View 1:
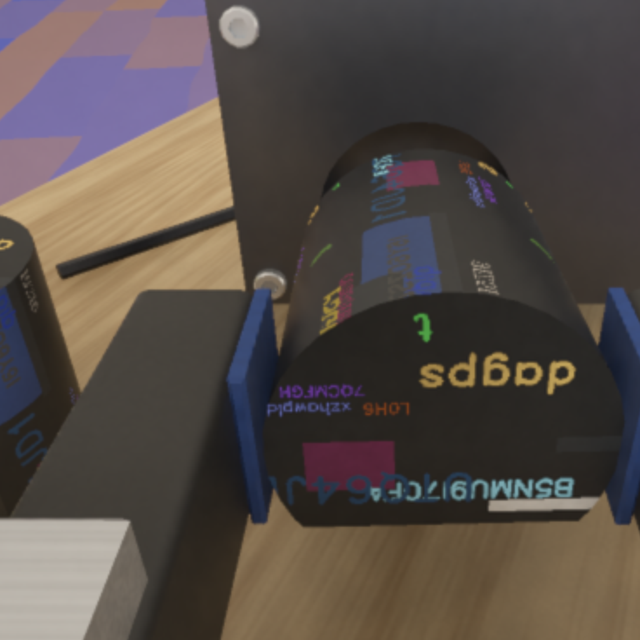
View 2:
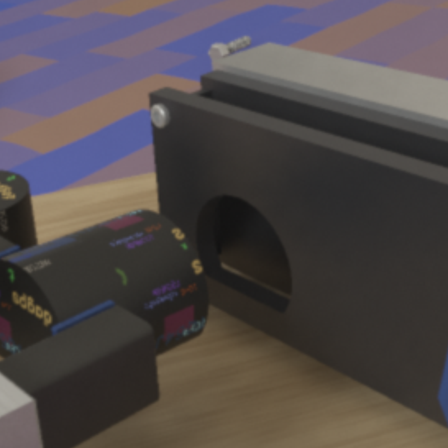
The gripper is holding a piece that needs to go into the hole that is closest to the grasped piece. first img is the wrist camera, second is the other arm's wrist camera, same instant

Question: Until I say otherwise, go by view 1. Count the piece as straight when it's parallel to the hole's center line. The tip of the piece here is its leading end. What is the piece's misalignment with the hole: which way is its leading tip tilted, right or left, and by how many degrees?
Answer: Left, 2 degrees

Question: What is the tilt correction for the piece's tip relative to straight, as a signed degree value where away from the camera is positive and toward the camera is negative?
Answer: -4°

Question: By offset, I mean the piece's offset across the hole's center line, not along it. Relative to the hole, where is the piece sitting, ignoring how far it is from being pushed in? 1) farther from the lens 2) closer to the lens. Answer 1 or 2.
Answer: 2

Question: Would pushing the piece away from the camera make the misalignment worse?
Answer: No
